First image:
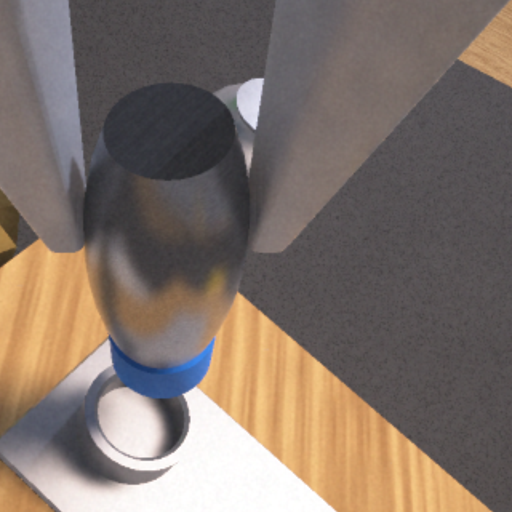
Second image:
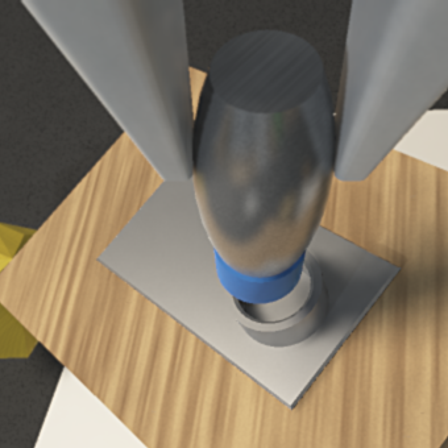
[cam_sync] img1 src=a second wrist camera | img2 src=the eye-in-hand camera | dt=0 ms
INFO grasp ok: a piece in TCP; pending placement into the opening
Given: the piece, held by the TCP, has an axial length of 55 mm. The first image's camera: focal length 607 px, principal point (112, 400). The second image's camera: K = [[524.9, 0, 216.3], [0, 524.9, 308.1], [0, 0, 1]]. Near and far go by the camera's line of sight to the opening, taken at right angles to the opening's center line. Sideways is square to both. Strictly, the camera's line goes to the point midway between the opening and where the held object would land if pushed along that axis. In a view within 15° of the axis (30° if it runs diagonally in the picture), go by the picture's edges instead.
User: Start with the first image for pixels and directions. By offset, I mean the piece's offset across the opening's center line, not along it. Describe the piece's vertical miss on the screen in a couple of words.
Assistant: Too far up

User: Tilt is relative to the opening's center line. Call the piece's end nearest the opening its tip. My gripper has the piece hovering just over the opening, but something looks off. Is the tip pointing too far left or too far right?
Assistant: Too far right.

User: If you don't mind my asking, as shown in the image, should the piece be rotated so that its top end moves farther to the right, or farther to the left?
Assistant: Its top end should move 16° farther to the right.

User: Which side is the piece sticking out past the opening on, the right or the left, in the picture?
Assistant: left

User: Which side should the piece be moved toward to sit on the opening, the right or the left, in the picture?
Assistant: right
